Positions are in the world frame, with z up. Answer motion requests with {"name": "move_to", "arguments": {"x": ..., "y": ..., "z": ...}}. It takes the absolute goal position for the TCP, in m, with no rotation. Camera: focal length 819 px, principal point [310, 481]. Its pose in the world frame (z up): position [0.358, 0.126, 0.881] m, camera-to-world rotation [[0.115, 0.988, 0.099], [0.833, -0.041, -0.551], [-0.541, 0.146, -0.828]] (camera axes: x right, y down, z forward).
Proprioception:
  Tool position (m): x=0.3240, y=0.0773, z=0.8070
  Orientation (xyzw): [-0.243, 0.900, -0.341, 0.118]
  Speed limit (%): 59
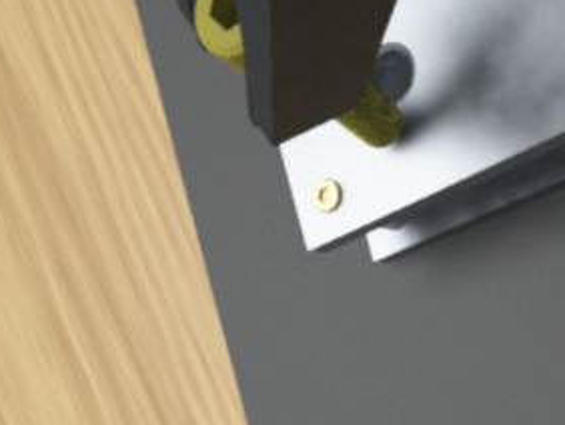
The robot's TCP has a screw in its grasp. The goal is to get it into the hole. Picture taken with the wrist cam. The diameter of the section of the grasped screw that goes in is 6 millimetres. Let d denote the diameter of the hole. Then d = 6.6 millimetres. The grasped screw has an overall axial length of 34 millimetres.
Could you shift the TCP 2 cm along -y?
{"name": "move_to", "arguments": {"x": 0.3240, "y": 0.0573, "z": 0.8070}}
